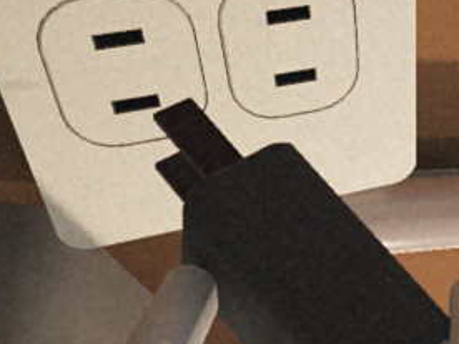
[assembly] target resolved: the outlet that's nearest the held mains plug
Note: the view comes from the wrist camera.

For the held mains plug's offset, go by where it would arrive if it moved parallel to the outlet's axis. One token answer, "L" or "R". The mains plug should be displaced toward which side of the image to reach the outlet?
L

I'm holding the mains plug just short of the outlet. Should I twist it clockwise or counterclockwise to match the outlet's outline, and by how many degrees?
Counterclockwise, 4 degrees.

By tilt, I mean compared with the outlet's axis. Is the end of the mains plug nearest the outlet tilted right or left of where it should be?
left

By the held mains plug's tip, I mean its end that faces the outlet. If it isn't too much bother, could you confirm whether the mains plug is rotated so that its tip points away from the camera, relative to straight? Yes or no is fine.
No

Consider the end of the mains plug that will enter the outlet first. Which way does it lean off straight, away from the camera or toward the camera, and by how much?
Toward the camera, 20°

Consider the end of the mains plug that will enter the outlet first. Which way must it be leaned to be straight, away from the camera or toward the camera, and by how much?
Away from the camera, 20°

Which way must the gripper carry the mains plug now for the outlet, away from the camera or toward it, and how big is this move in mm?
Toward the camera, 1.5 mm.

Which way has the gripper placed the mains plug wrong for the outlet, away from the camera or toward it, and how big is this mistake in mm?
Away from the camera, 1.5 mm.
